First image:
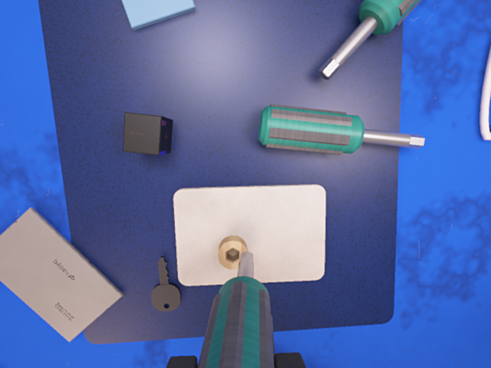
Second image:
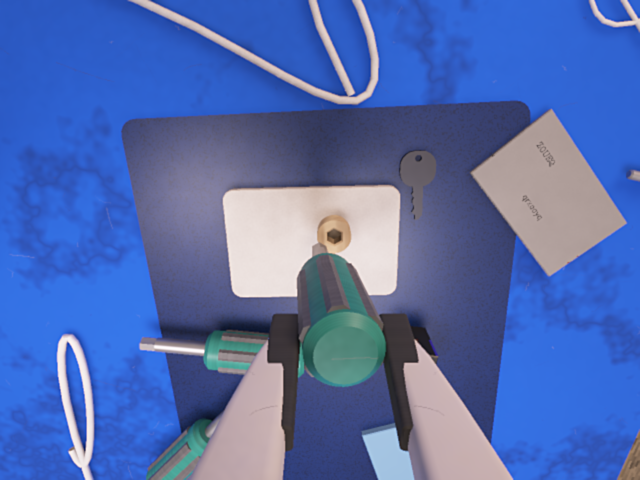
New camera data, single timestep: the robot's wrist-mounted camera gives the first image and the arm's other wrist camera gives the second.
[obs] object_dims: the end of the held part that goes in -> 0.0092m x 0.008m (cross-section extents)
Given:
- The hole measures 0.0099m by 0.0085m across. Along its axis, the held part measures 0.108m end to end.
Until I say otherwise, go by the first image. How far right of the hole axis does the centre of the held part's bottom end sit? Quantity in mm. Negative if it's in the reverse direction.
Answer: +9
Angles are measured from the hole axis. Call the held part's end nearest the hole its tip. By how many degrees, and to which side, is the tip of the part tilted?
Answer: 5° to the right
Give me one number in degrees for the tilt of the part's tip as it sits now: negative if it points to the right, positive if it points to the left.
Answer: -5°
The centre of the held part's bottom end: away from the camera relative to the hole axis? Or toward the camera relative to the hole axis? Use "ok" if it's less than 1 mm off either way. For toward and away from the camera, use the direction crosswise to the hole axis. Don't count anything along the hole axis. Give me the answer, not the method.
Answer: Toward
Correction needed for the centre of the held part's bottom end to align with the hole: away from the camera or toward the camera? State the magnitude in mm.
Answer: Away, 3 mm
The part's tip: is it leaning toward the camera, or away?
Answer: toward
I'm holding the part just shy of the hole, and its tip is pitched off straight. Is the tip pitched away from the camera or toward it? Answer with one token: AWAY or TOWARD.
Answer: TOWARD
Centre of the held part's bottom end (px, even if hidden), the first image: (246, 256)
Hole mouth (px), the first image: (233, 255)
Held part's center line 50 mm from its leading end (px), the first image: (243, 304)
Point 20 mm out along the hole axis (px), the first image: (233, 268)
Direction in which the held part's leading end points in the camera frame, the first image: [0.04, -0.21, 0.98]
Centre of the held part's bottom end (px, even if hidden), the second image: (318, 249)
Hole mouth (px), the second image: (334, 237)
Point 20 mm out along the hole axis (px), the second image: (335, 248)
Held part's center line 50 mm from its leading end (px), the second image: (327, 282)
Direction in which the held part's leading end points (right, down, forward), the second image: [-0.07, -0.26, 0.96]
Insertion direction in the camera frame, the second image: [0.01, -0.32, 0.95]
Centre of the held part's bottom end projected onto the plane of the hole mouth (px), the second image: (319, 242)
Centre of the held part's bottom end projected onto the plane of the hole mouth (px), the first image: (246, 250)
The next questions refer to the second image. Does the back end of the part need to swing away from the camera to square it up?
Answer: Yes
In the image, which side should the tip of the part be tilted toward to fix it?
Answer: Right
